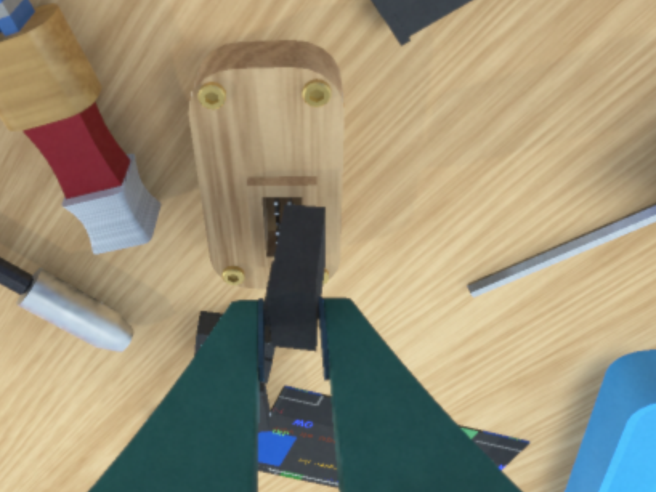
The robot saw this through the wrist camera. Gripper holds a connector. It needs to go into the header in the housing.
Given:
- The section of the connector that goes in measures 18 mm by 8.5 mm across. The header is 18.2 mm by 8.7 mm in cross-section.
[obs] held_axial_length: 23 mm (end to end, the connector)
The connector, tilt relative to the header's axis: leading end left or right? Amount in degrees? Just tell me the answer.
6 degrees right

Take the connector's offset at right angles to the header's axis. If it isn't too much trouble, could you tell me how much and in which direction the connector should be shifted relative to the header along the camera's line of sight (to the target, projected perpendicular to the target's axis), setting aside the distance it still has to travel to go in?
3.6 mm away from the camera

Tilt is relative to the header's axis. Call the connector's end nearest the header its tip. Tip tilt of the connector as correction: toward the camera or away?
As correction, the tip should be tilted 7° away from the camera.

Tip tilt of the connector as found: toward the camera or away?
As found, the tip is tilted 7° toward the camera.

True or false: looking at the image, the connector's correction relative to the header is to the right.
False

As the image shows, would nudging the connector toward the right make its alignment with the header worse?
Yes

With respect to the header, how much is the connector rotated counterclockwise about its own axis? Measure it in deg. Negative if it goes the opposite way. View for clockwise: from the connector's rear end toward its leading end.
0

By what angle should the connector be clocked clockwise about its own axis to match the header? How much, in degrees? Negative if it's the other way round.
0

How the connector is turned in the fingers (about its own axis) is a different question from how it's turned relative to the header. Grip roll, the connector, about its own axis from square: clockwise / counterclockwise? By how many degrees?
1 degree counterclockwise

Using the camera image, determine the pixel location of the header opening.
(283, 228)

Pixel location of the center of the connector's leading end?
(306, 233)

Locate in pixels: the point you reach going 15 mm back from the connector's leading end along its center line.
(297, 289)

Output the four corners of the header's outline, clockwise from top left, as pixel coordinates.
(262, 197), (302, 197), (303, 257), (266, 257)

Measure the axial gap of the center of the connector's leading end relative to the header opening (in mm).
5.4

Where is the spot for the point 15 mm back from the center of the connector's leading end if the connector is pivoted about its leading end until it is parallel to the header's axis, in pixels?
(305, 284)

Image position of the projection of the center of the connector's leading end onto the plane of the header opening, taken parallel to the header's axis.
(306, 216)
